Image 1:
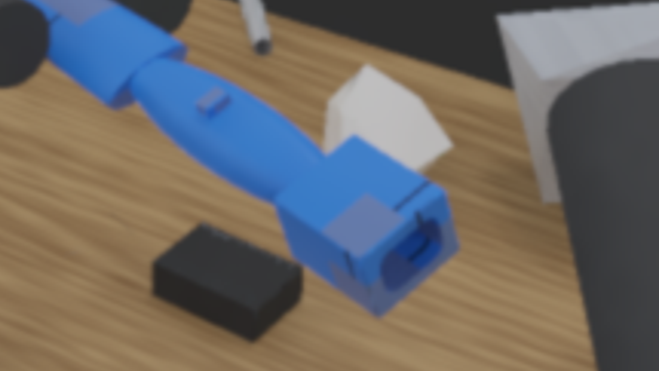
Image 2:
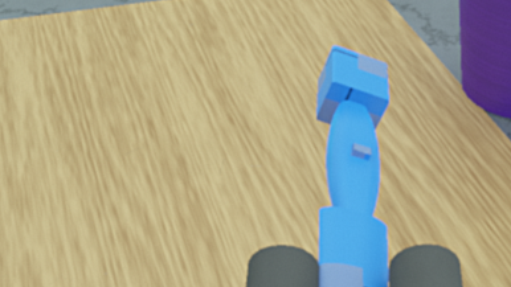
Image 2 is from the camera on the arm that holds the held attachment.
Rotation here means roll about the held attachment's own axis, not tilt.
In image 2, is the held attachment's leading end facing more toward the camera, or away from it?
Away
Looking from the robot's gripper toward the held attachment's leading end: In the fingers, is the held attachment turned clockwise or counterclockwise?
Clockwise
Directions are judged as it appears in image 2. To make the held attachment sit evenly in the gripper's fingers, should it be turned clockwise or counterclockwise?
Counterclockwise
